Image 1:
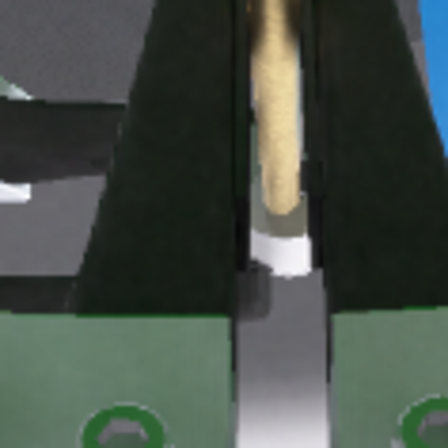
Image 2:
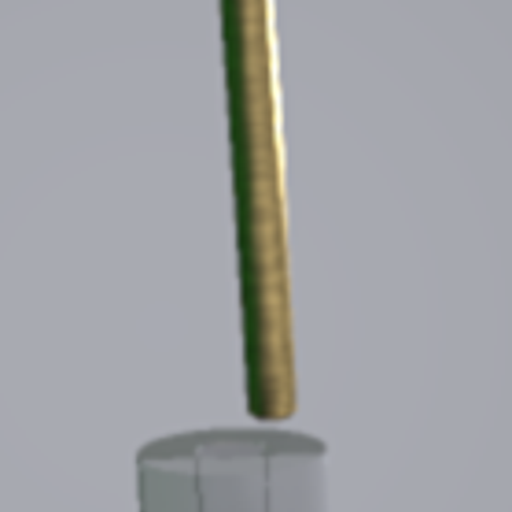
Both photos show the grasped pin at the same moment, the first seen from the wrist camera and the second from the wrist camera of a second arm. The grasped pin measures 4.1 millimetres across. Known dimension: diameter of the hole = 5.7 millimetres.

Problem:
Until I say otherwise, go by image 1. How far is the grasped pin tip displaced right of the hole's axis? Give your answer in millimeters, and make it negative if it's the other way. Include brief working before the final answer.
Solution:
Tip at [281, 198], hole at [287, 176]
Gap along the axis ≈ 2.8 mm
Pushed straight in, it lands at [281, 203]
Its miss has a component of 6.8 px left
Scale that way ≈ 8.37 px/mm
Offset = 6.8 / 8.37 = 0.8 mm
So: -0.8

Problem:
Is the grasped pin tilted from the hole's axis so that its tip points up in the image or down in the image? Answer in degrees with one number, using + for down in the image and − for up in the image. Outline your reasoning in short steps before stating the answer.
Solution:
Tip at [281, 198]
50 mm back along its center line: [275, 50]
If it were straight, that would be at [279, 67]
The difference has a component of 17.0 px up in the image
At about 11.44 px/mm, that's 17.0 / 11.44 = 1.5 mm
Its back end leans asin(1.5 / 50) = 2° that way, so its tip points down in the image
So: 2

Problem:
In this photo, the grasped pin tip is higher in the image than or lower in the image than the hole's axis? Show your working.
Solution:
Tip at [281, 198], hole at [287, 176]
Gap along the axis ≈ 2.8 mm
Pushed straight in, it lands at [281, 203]
Its miss has a component of 27.0 px down in the image
Scale that way ≈ 8.01 px/mm
Offset = 27.0 / 8.01 = 3.4 mm
So: Lower

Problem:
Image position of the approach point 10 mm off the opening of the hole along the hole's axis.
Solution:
[287, 156]

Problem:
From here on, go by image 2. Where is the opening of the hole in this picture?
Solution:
[231, 449]

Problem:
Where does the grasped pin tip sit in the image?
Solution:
[272, 416]

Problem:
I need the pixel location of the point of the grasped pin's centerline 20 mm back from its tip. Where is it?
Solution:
[256, 164]

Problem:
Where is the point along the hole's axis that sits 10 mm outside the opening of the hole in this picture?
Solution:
[227, 327]

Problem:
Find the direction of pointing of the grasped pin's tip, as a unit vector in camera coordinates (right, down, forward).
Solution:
[0.07, 0.99, 0.15]

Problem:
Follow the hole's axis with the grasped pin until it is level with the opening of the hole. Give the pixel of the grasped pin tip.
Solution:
[273, 451]

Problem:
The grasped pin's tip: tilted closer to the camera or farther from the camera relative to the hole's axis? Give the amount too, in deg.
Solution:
0°
